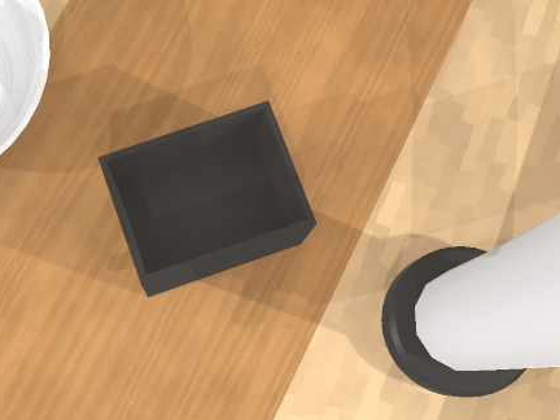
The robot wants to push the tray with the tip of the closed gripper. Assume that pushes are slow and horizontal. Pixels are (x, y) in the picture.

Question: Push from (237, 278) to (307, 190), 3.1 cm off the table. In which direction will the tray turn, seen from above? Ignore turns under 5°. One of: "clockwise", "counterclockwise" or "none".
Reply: counterclockwise
